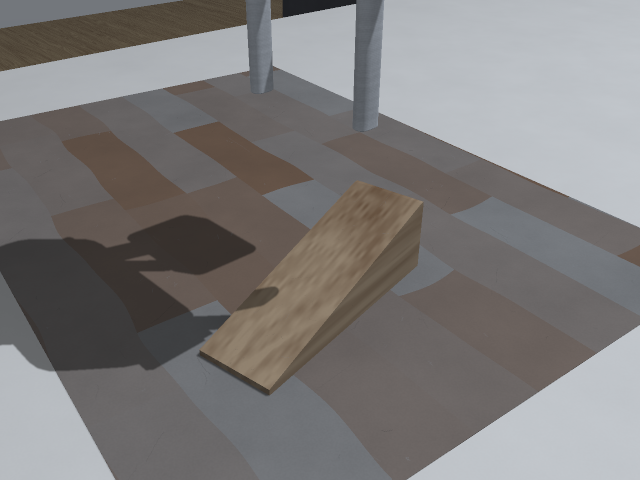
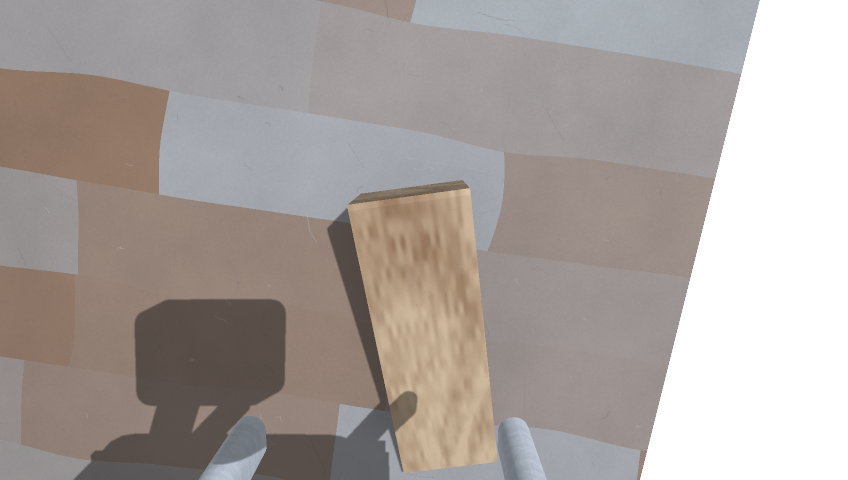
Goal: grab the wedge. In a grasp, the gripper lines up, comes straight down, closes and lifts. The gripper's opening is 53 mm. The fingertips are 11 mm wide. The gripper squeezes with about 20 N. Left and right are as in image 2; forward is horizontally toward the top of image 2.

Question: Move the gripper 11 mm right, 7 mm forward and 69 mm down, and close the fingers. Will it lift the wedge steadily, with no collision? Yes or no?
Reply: Yes
